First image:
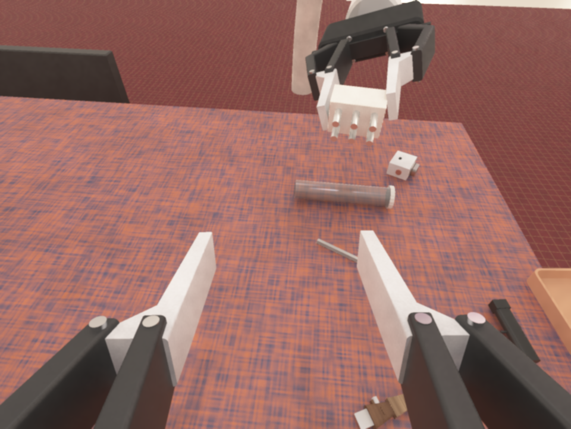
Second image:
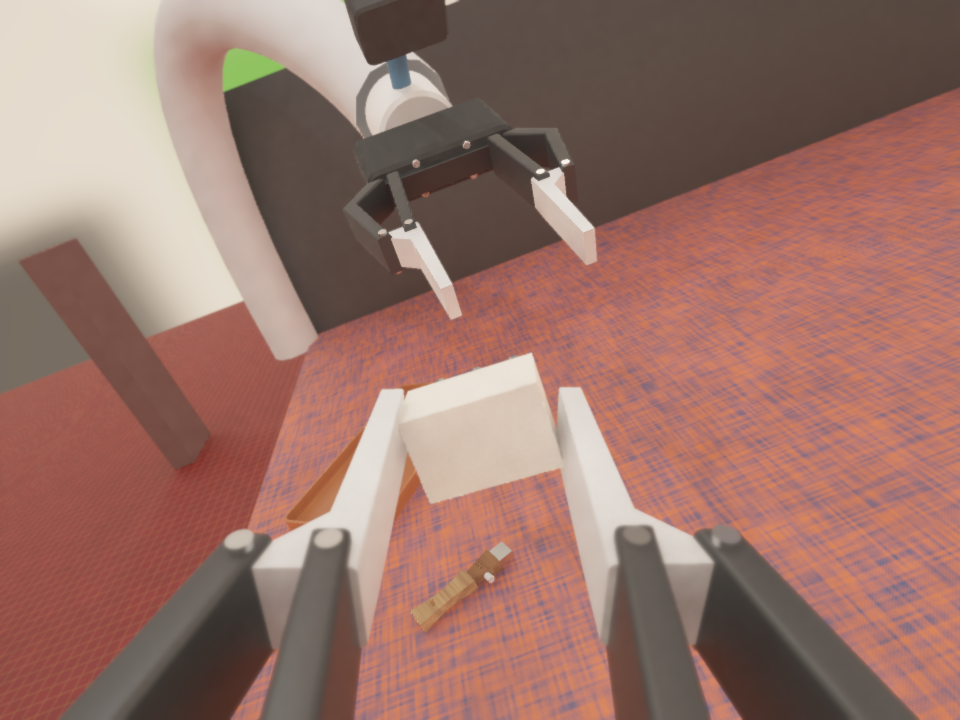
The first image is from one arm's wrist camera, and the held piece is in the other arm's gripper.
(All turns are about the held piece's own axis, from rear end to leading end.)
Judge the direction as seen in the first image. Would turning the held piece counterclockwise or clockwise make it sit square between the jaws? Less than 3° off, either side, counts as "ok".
Counterclockwise
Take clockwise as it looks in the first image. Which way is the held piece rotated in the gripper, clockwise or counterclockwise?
Clockwise
